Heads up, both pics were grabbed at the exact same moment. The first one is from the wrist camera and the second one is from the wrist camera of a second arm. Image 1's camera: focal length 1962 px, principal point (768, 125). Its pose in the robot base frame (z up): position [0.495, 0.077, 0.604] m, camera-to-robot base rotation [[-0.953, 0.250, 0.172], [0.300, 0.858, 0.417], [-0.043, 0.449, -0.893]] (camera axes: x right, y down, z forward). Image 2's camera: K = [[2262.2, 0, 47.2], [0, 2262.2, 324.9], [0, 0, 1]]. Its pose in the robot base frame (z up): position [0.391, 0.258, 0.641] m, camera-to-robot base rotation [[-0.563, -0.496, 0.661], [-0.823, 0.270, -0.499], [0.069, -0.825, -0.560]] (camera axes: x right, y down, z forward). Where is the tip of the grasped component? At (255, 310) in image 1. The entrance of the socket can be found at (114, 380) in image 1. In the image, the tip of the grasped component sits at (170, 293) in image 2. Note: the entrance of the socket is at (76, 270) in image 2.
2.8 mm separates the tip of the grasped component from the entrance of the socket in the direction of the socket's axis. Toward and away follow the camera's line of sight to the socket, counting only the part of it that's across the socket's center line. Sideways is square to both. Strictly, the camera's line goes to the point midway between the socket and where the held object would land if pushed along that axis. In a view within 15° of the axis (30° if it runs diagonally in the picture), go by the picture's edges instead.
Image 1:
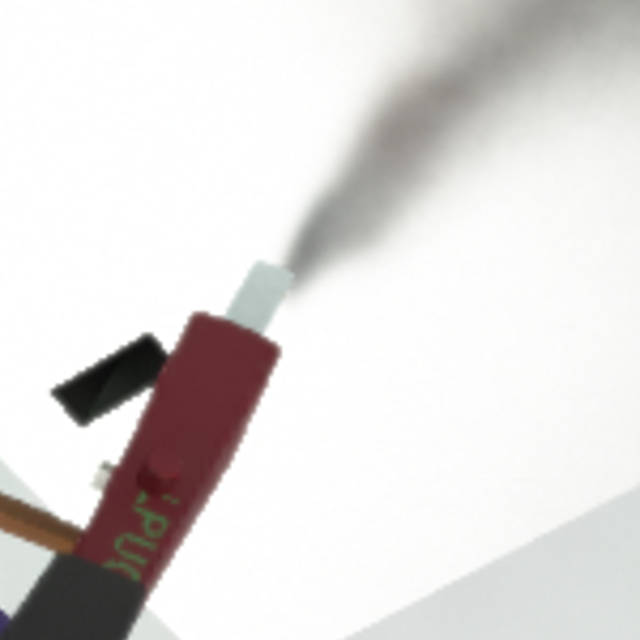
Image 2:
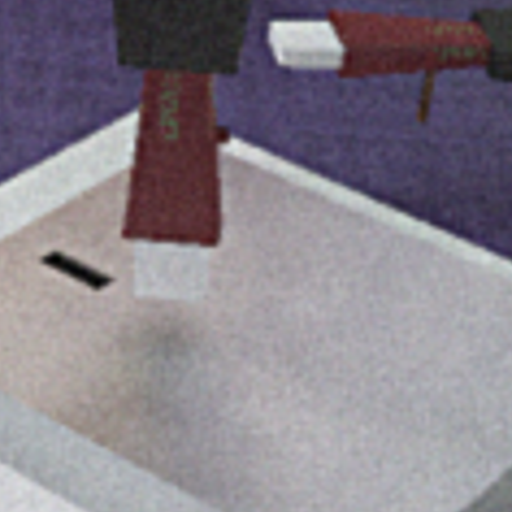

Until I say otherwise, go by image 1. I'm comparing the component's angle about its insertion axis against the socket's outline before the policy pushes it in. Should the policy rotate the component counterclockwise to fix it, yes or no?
No.
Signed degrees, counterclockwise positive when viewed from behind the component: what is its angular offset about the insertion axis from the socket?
+30
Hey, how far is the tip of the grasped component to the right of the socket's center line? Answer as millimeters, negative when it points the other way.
5.2
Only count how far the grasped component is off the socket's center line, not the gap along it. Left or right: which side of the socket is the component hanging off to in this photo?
right
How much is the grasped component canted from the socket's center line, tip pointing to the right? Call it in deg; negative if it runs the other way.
1
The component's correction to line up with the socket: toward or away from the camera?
Away
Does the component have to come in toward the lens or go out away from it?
out
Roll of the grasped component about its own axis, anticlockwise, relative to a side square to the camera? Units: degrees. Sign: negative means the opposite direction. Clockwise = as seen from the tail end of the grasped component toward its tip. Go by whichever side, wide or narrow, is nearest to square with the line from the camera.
4
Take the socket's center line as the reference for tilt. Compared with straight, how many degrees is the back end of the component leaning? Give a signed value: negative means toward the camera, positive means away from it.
+4°
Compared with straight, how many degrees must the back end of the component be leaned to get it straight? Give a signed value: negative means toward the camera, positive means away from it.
-4°
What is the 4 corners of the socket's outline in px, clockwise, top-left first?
(53, 393), (148, 336), (177, 367), (82, 423)
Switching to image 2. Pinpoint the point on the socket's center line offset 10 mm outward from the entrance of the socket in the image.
(83, 192)
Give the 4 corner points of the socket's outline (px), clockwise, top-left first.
(41, 260), (56, 251), (112, 279), (97, 288)
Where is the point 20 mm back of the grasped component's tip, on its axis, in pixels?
(176, 127)
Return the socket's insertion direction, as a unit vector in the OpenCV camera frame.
[-0.07, 0.83, 0.56]
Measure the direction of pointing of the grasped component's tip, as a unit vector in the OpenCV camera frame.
[0.00, 0.84, 0.54]
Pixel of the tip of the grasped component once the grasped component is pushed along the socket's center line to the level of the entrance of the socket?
(167, 314)
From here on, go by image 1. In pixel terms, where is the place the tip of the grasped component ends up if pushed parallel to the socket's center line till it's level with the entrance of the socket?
(268, 286)
